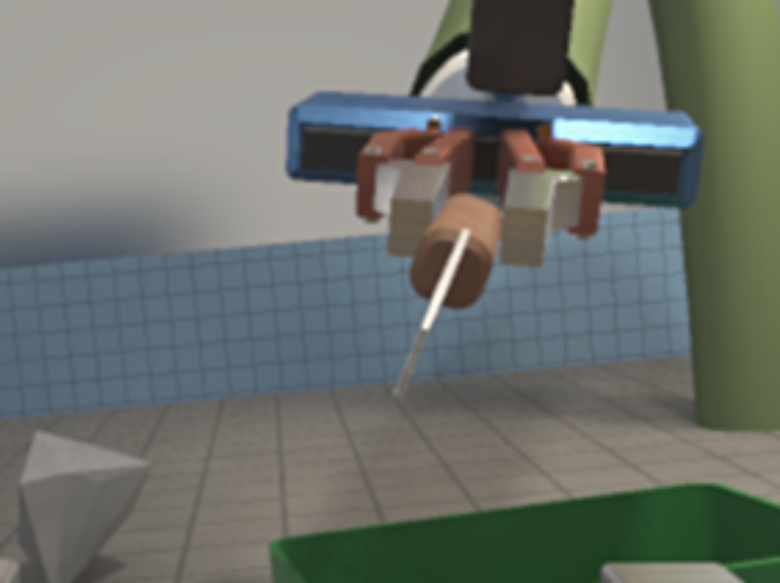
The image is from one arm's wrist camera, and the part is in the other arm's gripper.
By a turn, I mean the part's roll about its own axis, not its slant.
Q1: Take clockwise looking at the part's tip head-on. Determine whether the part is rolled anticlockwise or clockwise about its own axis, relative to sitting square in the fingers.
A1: clockwise

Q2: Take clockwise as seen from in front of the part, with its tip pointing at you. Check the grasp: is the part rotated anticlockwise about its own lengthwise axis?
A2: no
